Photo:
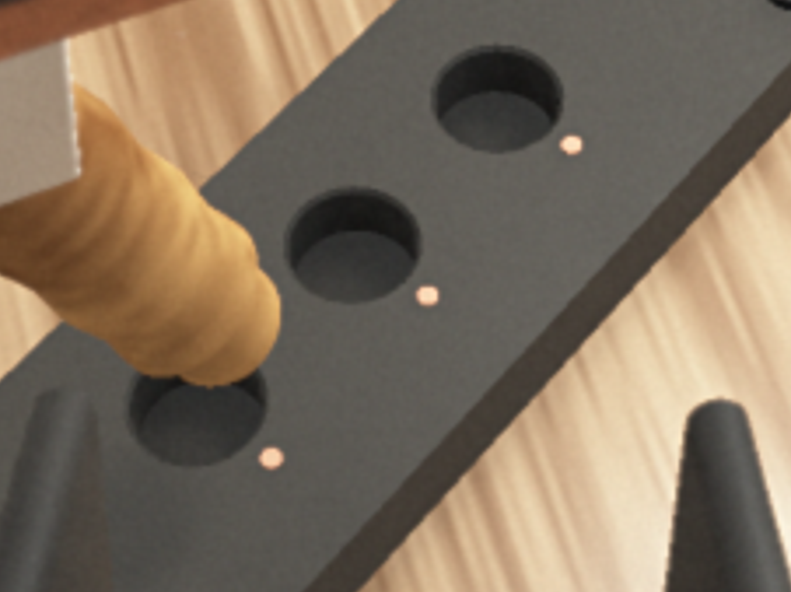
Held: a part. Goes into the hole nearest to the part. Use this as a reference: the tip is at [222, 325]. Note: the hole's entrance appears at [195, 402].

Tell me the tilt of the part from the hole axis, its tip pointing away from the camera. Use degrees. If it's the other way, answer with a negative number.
+4
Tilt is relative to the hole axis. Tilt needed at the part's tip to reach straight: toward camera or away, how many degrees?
Toward, 4°
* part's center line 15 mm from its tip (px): [142, 262]
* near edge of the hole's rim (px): [209, 460]
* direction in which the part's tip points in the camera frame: [0.35, 0.25, 0.90]
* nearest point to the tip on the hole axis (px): [176, 327]
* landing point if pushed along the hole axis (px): [239, 400]
